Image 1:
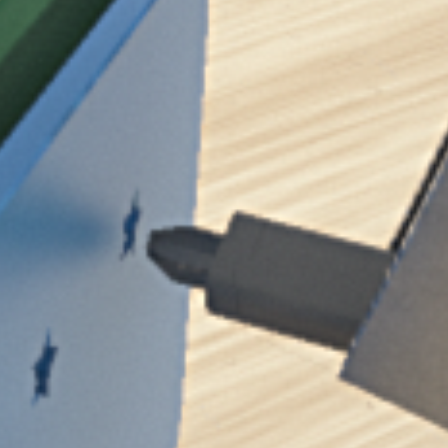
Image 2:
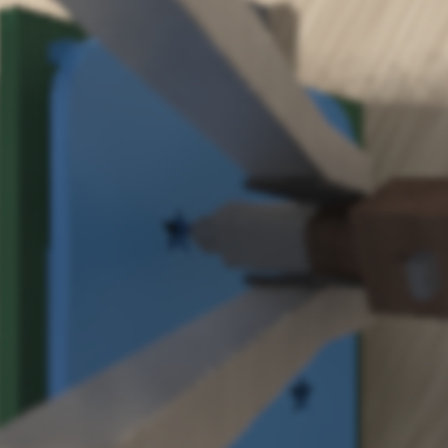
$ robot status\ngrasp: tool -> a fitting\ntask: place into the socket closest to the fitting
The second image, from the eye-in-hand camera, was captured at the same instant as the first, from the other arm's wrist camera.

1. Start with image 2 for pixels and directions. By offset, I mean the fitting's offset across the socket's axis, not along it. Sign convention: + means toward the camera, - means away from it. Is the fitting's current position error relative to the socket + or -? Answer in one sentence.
The error is -.
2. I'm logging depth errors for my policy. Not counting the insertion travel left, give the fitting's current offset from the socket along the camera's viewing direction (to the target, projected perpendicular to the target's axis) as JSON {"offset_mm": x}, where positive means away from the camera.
{"offset_mm": 1}
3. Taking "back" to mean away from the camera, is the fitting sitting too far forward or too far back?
too far back
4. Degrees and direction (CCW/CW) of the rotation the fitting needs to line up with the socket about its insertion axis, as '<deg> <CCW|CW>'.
28 CW
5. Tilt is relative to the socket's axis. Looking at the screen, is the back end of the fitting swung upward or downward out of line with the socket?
downward
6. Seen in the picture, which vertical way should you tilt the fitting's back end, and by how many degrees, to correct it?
Up, 5°
